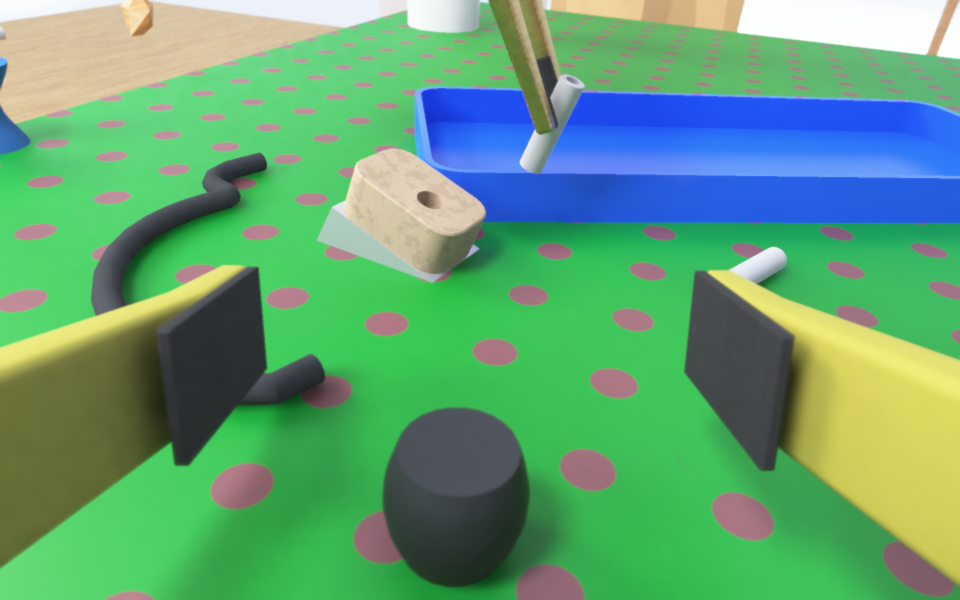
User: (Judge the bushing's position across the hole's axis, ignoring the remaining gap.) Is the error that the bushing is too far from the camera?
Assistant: Yes

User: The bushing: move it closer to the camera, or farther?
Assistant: Closer

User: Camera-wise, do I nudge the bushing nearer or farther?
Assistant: nearer

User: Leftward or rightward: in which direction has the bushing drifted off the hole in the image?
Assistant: Rightward

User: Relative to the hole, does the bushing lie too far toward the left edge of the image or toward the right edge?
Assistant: It lies too far toward the right edge.
